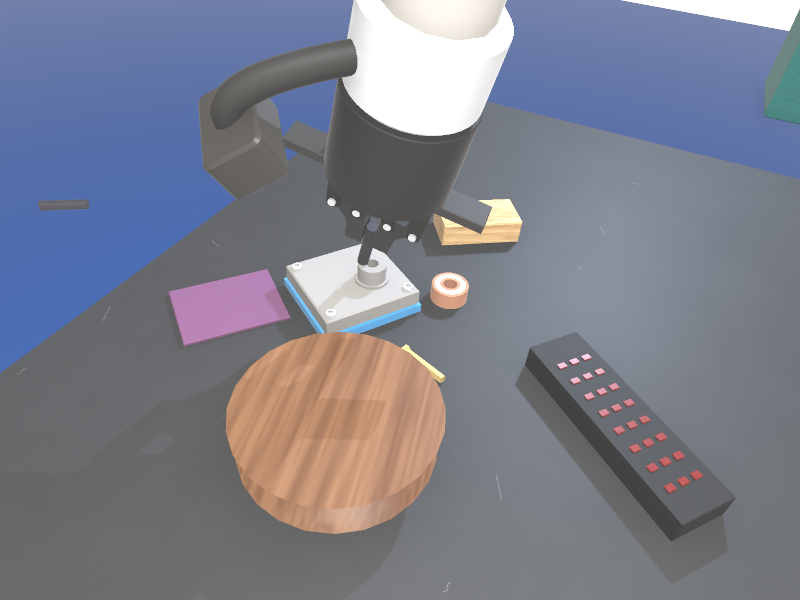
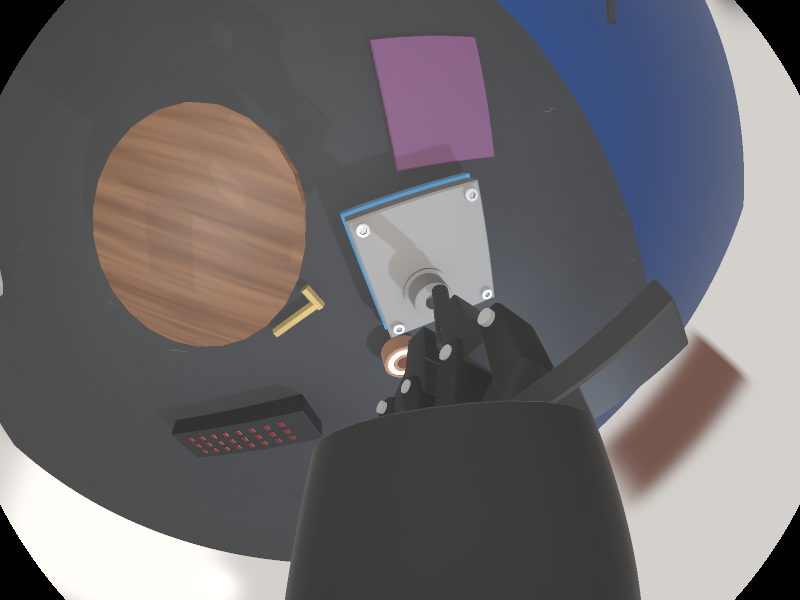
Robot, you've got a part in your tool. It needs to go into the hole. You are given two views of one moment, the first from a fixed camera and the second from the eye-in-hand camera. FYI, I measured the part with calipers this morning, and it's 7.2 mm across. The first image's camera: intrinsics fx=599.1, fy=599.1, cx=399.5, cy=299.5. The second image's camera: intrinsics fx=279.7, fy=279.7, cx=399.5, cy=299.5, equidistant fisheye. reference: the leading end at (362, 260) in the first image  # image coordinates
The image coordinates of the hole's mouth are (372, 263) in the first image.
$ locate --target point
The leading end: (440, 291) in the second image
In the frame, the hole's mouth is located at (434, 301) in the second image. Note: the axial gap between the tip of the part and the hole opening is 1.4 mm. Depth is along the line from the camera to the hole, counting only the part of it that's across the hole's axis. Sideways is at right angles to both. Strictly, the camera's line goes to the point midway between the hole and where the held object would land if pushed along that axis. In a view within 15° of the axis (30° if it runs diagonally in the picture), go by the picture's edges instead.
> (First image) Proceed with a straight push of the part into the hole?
No. Tilt the part's back end 9.4 degrees to the left and 14.2 degrees away from the viewer, pivoting on its leading end. Shift the part 6 mm to the right. Then push it straight in.
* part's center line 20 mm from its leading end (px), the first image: (368, 240)
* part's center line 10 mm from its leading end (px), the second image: (441, 305)
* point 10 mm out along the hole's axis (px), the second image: (442, 313)
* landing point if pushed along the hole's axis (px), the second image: (438, 289)
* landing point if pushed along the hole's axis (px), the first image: (362, 262)
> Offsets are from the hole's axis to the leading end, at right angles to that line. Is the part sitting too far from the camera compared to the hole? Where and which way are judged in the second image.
No
